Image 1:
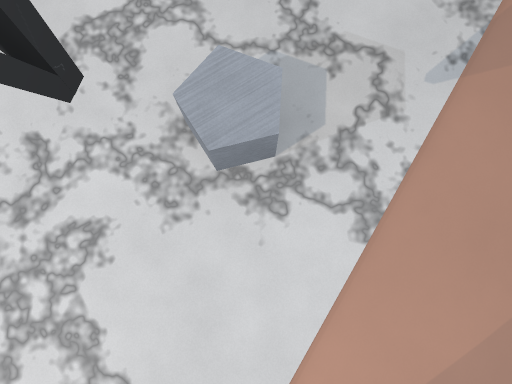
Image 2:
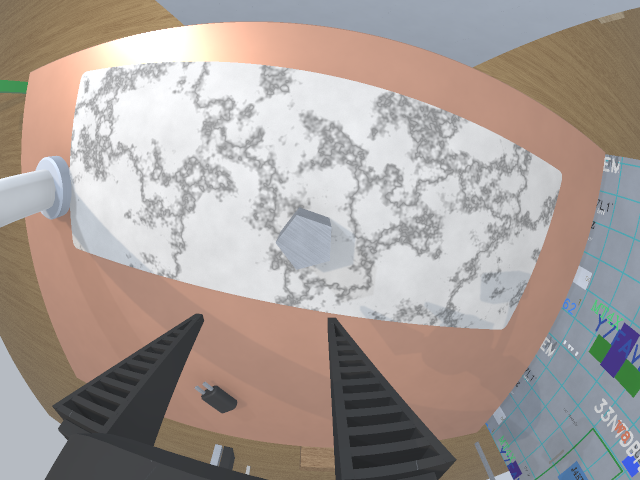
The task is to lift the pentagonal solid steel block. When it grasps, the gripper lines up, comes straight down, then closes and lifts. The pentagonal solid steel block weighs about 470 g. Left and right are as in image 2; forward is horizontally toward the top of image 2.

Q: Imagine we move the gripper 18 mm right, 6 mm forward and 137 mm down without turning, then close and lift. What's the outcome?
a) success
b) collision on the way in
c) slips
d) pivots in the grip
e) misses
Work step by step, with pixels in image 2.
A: Open fingertips: (272, 232) and (339, 232)
Their height above the table: 9 mm
Way in: clear.
The fingers overlap it by 26 mm from their tips.
Width at the pads: 48 mm
Once gripped, the pads press on it head-on.
Weight: about 470 g
Center of mass: (306, 237), 4 mm horizontally from the middle of where it's gripped
The pads can hold that.
Answer: a
